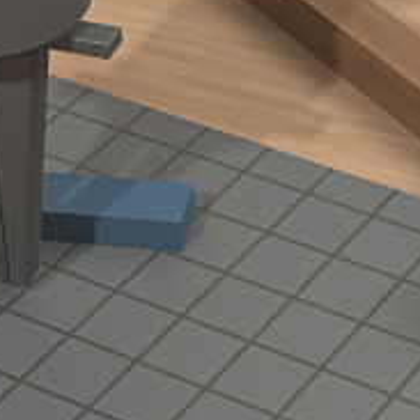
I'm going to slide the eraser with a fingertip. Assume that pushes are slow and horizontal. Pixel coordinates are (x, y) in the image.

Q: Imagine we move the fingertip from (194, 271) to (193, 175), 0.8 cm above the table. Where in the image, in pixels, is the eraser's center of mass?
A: (106, 210)

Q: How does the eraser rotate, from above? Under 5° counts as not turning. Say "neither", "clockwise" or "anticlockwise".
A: anticlockwise
